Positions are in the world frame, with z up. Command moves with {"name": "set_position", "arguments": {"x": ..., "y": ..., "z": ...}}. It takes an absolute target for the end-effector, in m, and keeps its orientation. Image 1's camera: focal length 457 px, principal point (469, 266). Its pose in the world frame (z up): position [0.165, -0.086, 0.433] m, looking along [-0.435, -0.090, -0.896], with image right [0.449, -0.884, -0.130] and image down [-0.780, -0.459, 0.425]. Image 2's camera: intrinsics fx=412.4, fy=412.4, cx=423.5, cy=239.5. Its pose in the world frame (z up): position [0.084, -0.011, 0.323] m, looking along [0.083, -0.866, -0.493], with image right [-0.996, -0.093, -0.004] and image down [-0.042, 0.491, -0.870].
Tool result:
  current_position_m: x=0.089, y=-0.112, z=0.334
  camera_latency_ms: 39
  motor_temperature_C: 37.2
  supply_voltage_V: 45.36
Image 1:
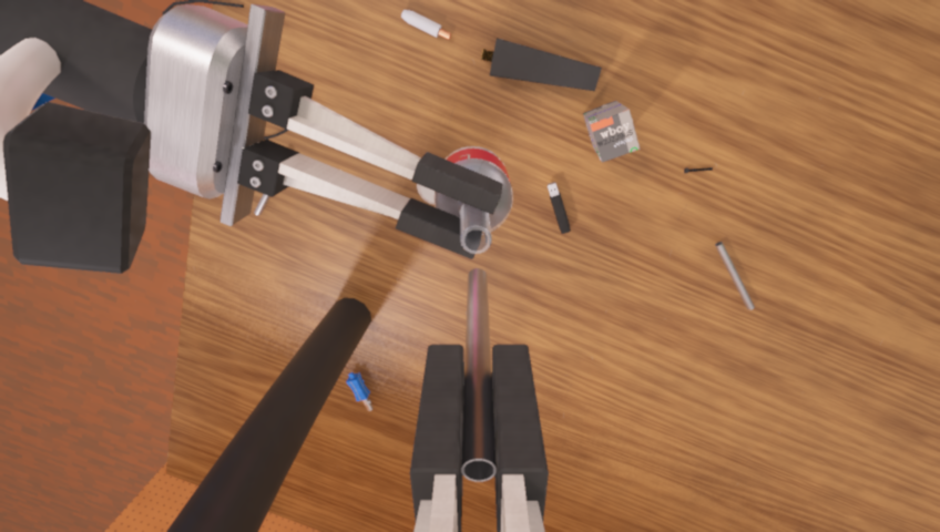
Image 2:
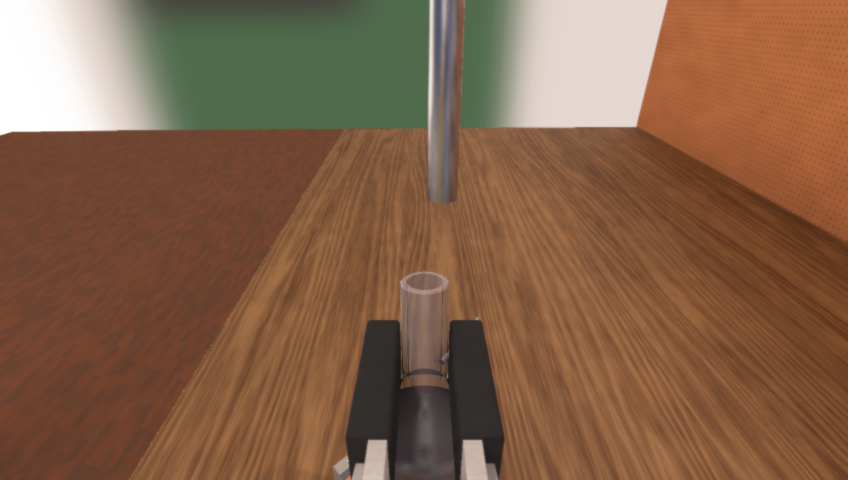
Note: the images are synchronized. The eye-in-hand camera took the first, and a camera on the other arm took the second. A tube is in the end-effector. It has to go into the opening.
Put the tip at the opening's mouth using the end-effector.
{"name": "set_position", "arguments": {"x": 0.093, "y": -0.107, "z": 0.313}}
